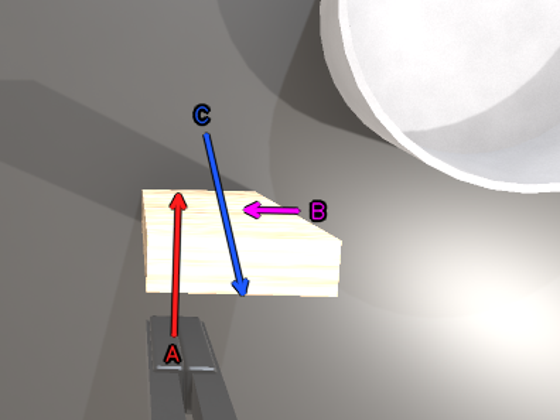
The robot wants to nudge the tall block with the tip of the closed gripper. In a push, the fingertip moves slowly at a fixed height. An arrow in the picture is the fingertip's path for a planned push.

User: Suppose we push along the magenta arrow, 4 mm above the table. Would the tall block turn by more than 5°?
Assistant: No
